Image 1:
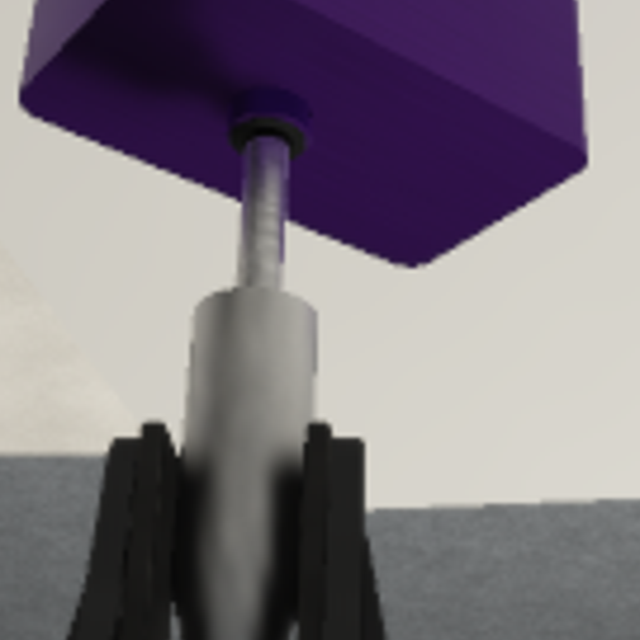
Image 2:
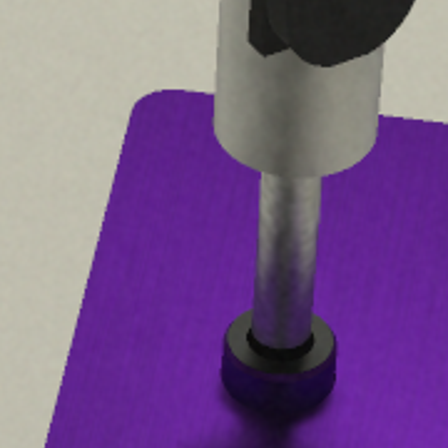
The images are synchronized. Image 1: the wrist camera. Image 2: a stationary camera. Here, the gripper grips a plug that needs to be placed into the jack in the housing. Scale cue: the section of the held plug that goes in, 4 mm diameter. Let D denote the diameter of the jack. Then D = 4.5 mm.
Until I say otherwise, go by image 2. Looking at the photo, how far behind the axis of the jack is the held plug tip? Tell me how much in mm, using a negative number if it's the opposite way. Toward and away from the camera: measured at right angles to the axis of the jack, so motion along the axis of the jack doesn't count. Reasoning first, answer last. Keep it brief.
Image 2: tip at (280, 335), jack at (280, 339)
Image 1: tip at (267, 143), jack at (268, 140)
Let g be the gap along the axis, d the offset away from image 2's camera, and s the offset to the right in image 2
s ≈ 0.0 mm
In image 2 it looks 0.3 mm out along the axis: 0.75 g + 0.66 d = 0.3
In image 1 it looks 0.0 mm across the axis (right is positive): 0.89 d - 0.45 s = 0.0
Solving: g = 0.4 mm, d = 0.0 mm
Answer: 0.0
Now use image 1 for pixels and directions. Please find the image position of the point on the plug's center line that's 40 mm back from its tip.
(239, 567)
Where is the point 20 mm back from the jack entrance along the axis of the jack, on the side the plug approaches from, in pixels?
(255, 334)
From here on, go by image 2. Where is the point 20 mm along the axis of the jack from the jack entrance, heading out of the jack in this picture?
(296, 105)
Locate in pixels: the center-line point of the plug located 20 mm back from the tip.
(297, 101)
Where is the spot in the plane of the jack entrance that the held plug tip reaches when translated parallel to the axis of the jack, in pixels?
(280, 339)
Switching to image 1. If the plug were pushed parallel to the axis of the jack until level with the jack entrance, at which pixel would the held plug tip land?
(268, 140)
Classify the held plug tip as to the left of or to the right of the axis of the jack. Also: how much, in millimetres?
0.0 mm
